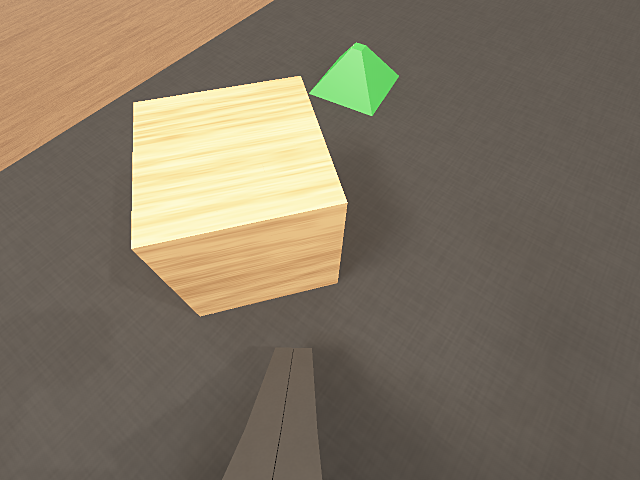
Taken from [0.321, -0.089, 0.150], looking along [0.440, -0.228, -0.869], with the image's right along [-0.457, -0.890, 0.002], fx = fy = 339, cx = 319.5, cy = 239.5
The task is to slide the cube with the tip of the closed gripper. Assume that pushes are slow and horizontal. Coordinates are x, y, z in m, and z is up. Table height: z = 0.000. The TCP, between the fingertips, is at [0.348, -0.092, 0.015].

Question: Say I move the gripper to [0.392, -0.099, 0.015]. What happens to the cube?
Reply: It slides along with almost no turn.

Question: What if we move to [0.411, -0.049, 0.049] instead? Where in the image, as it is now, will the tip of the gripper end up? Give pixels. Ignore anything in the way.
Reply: [97, 229]

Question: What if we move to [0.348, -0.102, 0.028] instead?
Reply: [317, 337]
